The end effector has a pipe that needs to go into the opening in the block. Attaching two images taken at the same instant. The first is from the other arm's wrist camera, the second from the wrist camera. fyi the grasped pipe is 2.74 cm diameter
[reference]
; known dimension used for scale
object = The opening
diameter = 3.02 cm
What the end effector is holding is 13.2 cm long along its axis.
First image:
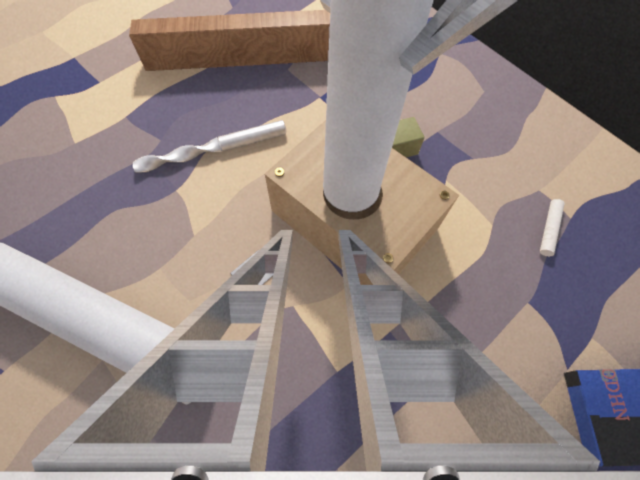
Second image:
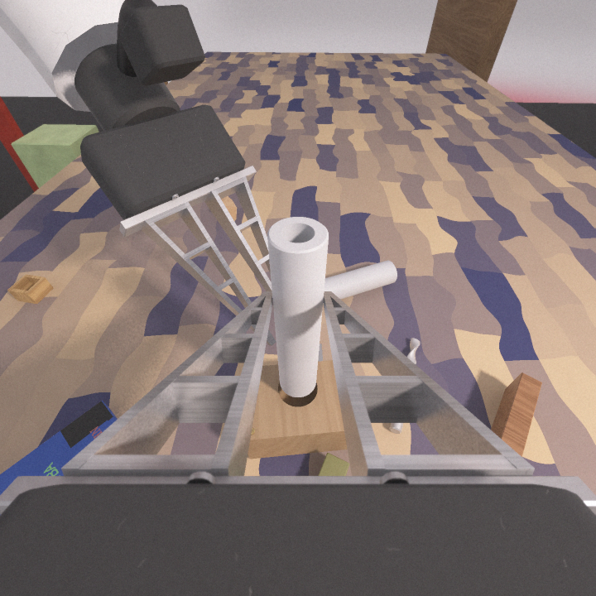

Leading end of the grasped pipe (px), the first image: (351, 186)
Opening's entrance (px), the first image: (352, 193)
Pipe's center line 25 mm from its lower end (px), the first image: (356, 155)
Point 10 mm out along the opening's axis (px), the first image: (354, 182)
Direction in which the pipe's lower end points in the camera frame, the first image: [-0.01, 0.42, 0.91]
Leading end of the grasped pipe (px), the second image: (297, 380)
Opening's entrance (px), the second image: (297, 387)
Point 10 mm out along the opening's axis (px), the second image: (297, 381)
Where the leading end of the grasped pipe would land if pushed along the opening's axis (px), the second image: (297, 385)
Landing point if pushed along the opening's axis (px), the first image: (350, 195)
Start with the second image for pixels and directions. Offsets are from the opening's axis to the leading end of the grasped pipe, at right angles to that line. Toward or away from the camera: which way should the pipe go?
Toward the camera
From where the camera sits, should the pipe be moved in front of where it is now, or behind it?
in front
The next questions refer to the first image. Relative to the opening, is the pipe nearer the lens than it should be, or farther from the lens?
Nearer
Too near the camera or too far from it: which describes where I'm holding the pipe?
Too near the camera.
